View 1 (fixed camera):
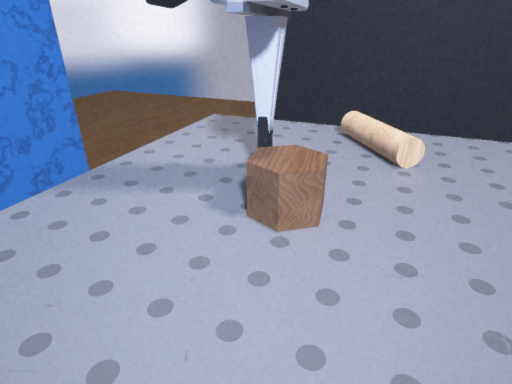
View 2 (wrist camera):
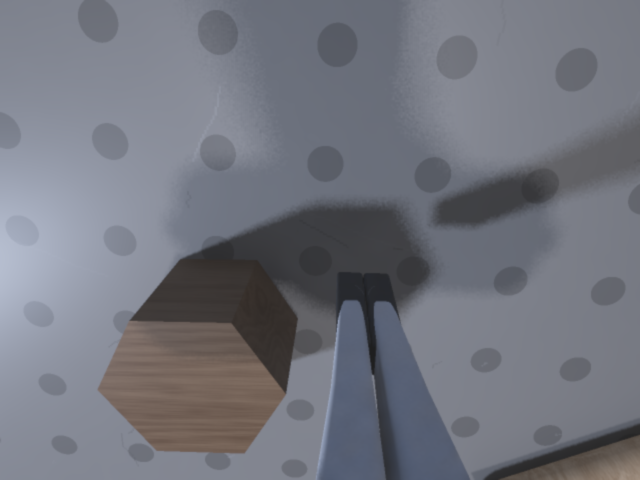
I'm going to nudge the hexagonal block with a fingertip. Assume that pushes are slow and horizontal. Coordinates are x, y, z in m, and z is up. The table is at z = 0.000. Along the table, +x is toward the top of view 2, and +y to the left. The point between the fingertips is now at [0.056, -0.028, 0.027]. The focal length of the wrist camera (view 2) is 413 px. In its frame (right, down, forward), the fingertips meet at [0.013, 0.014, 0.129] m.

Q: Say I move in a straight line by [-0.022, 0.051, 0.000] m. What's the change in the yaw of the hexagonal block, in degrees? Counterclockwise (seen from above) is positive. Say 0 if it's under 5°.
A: 18

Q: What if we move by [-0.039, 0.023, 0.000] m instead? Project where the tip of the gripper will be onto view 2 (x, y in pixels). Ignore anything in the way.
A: [292, 383]

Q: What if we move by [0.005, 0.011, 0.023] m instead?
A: [323, 310]
